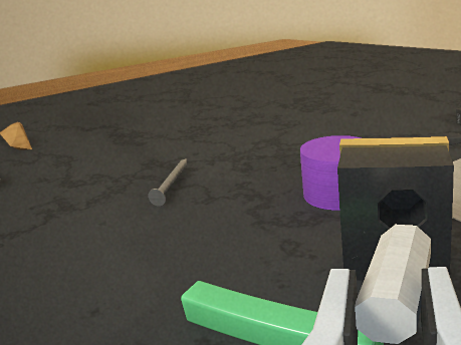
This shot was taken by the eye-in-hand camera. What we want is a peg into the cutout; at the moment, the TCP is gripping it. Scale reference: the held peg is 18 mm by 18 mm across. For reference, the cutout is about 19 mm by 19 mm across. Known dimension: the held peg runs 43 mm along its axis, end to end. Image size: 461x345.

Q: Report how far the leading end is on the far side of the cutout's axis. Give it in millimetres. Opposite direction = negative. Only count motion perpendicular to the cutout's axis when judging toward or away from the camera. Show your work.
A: Leading end at [405, 245], cutout at [402, 211]
Gap along the axis ≈ 26.5 mm
Pushed straight in, it lands at [403, 212]
Its miss has a component of 0.3 px away from the camera
Scale that way ≈ 2.09 px/mm
Offset = 0.3 / 2.09 = 0.1 mm
So: 0.1
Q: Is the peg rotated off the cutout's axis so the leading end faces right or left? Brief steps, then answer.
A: Leading end at [405, 245]
30 mm back along its center line: [392, 295]
If it were straight, that would be at [410, 296]
The difference has a component of 18.0 px left
At about 3.28 px/mm, that's 18.0 / 3.28 = 5.5 mm
Its back end leans asin(5.5 / 30) = 11° that way, so its leading end points right
So: Right
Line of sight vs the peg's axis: 33°
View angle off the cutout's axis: 29°
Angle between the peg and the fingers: 11°
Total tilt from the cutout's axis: 11°
